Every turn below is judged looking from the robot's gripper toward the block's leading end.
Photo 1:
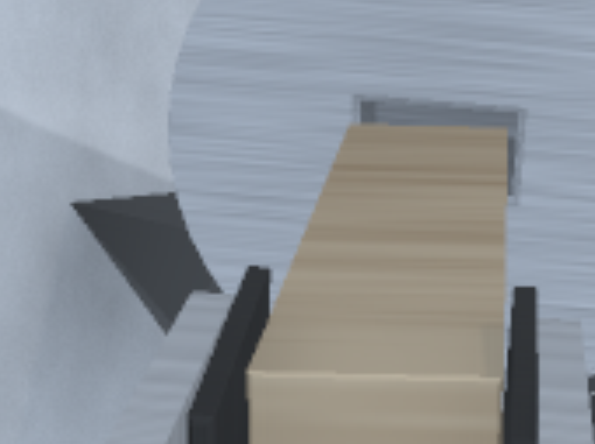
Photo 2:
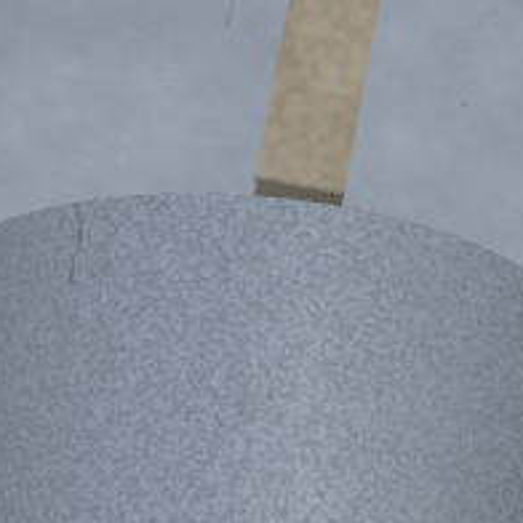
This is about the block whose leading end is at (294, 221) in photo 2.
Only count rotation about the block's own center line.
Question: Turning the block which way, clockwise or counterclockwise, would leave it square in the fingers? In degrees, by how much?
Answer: 3° clockwise
